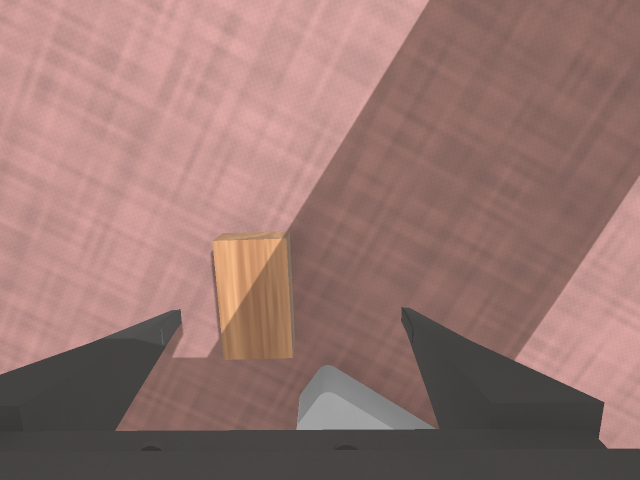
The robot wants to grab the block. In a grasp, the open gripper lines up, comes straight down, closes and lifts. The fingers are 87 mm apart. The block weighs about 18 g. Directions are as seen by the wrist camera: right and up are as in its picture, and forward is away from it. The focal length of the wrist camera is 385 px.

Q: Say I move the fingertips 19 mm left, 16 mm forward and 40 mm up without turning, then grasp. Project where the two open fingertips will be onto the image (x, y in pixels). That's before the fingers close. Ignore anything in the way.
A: [150, 216] and [350, 214]

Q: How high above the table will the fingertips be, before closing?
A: 11 mm

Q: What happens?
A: The fingers miss it, and close on air.

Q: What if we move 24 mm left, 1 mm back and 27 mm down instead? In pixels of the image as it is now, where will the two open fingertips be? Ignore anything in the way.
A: [118, 384] and [339, 383]

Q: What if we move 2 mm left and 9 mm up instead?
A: [176, 294] and [396, 292]

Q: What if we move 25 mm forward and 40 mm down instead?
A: [200, 390] and [389, 389]

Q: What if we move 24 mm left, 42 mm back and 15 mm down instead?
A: [44, 396] and [347, 394]

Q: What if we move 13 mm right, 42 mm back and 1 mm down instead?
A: [172, 348] and [476, 345]
